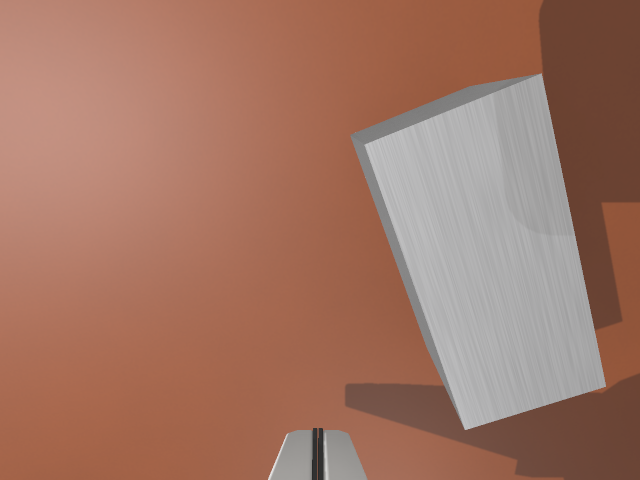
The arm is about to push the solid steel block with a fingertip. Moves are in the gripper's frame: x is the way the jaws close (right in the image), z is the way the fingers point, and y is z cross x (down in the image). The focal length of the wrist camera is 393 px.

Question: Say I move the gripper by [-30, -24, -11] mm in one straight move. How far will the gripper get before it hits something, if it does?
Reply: All the way
